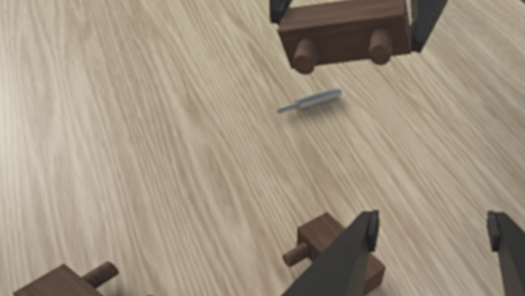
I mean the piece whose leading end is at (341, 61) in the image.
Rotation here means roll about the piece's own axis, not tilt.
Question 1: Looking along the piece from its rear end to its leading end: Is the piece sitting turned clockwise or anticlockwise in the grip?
Clockwise
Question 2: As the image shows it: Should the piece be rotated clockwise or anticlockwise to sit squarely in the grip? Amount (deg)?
Clockwise, 20°
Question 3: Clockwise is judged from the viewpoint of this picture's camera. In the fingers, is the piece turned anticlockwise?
Yes
